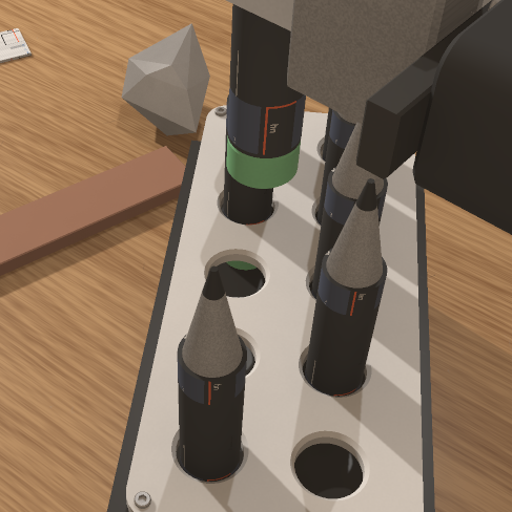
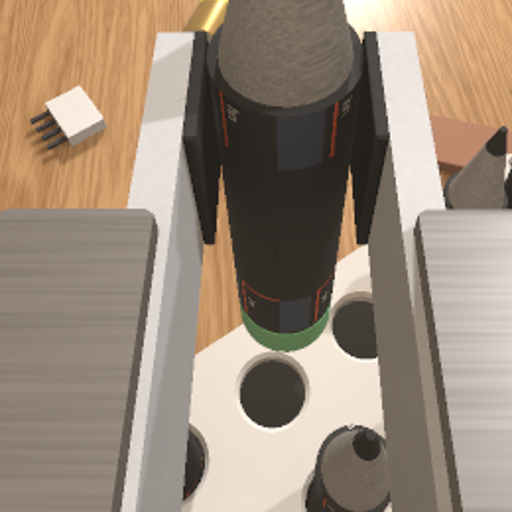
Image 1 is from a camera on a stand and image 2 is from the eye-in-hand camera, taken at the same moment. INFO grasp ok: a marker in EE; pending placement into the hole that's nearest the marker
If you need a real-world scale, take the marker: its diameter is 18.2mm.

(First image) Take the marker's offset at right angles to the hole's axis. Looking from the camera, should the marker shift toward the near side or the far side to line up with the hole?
Far side
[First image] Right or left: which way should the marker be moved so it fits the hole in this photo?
left
